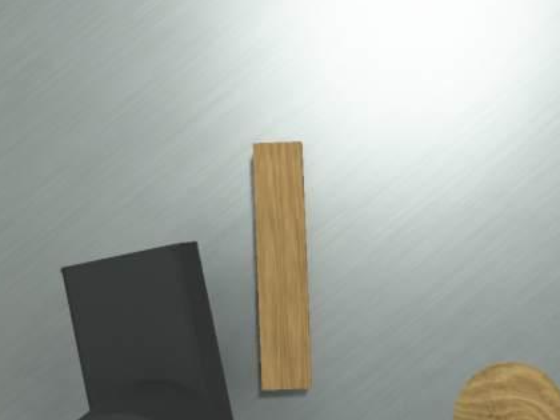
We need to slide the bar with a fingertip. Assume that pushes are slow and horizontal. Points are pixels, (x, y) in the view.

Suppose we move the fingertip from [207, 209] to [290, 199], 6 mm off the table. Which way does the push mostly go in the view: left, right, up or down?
right

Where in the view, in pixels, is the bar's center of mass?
[282, 264]

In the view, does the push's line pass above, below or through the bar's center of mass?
Above it

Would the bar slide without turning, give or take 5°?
No.
